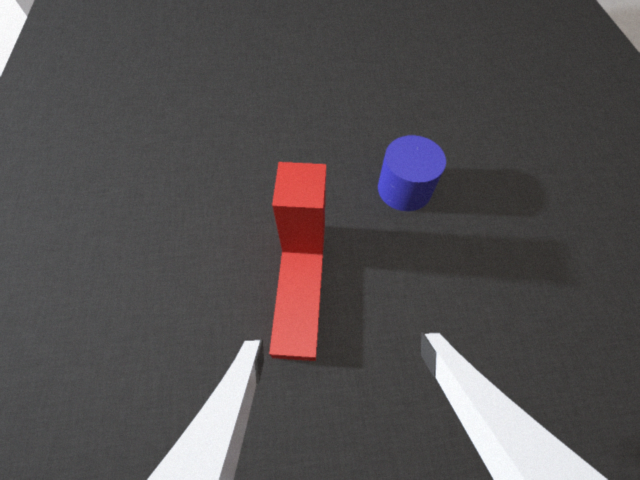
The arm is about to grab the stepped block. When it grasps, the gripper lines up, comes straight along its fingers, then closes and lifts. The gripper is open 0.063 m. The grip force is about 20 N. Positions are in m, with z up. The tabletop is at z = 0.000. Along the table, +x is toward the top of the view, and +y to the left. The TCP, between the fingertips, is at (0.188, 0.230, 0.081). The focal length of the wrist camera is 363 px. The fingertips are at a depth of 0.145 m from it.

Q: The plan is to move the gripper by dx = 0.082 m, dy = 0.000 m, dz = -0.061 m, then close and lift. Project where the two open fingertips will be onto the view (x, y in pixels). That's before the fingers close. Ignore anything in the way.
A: (285, 240) and (382, 236)

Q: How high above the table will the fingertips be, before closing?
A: 0.020 m

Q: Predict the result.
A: A finger hits the stepped block on the way in.
